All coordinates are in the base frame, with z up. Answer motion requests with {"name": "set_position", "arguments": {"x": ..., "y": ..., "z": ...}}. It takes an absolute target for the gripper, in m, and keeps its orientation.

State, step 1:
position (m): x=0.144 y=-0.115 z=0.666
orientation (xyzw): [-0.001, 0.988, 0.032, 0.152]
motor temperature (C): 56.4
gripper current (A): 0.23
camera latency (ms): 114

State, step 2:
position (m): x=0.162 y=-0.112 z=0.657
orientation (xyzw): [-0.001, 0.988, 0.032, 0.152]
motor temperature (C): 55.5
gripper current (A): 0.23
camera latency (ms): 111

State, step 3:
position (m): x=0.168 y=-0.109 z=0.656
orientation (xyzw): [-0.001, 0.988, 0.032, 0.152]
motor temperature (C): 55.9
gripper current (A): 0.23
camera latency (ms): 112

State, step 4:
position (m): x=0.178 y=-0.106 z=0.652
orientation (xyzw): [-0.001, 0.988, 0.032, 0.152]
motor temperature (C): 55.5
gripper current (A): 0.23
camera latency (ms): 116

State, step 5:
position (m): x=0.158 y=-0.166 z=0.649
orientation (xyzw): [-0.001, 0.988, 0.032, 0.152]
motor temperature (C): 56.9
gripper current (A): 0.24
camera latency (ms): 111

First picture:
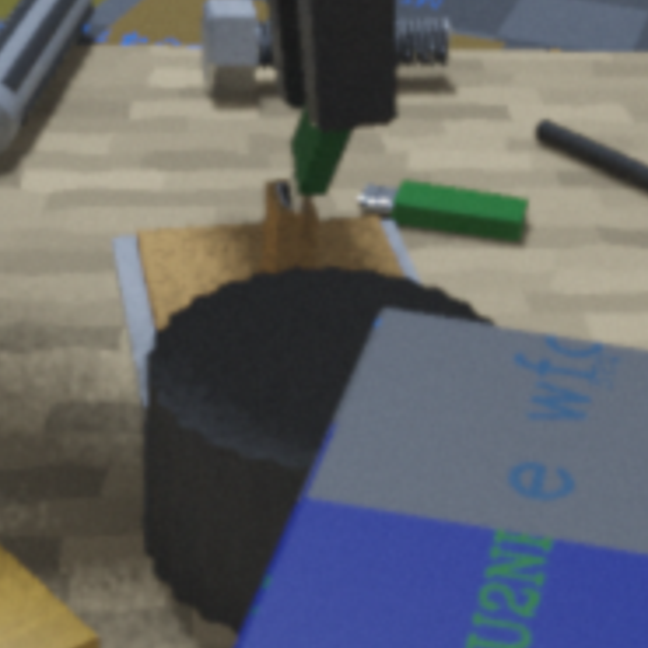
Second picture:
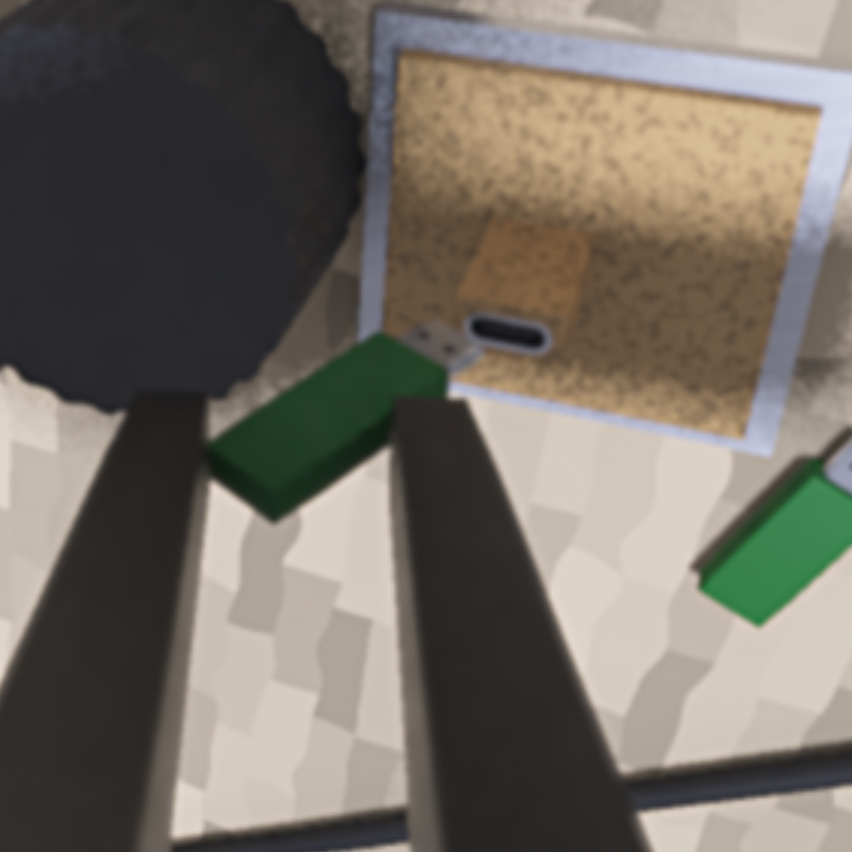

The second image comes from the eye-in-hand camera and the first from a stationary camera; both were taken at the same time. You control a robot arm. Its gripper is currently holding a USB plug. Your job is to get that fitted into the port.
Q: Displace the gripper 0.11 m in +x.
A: {"name": "set_position", "arguments": {"x": 0.268, "y": -0.166, "z": 0.649}}
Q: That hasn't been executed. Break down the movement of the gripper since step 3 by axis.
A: x=-0.010 y=-0.057 z=-0.007
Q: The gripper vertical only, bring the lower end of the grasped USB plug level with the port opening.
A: {"name": "set_position", "arguments": {"x": 0.158, "y": -0.166, "z": 0.646}}
